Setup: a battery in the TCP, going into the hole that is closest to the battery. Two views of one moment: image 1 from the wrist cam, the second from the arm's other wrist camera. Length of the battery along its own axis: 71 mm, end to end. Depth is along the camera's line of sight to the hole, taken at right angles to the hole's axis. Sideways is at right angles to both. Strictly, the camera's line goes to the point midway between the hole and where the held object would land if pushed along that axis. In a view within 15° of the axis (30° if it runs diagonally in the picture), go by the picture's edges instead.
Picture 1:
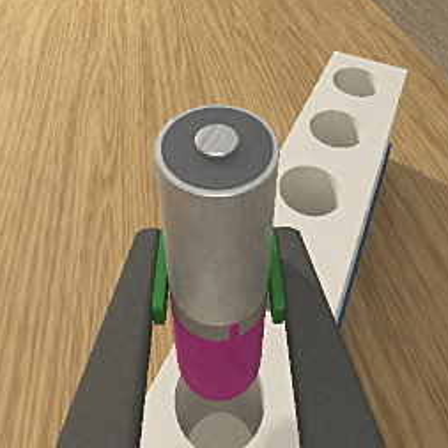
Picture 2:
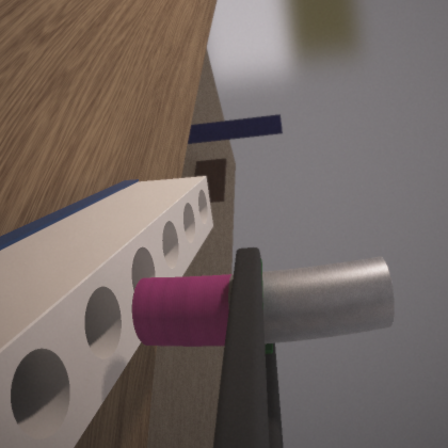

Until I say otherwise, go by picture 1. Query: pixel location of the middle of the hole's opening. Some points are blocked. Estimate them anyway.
[219, 396]

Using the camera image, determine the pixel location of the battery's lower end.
[219, 350]

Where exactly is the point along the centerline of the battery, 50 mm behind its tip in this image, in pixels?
[217, 220]

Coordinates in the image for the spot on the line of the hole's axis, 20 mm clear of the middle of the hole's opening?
[219, 360]

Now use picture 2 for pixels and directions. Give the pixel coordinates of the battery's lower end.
[145, 311]

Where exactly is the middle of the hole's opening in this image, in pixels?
[104, 322]

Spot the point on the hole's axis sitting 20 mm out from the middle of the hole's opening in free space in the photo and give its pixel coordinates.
[165, 326]

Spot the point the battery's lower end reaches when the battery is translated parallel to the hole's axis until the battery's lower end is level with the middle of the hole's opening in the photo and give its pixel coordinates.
[108, 309]

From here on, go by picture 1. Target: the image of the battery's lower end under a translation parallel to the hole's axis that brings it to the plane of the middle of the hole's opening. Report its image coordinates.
[219, 373]

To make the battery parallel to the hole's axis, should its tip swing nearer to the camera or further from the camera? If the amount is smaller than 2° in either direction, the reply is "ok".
ok

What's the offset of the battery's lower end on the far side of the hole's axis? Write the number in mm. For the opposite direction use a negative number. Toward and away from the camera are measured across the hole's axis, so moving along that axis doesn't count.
+5.0

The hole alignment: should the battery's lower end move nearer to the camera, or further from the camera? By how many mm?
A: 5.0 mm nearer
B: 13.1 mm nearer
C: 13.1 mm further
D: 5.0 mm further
A

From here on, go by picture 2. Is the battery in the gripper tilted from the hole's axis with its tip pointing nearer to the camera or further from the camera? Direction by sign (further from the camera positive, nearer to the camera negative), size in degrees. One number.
-0.8

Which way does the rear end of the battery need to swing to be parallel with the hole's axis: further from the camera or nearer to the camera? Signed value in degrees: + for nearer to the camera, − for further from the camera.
+0.8
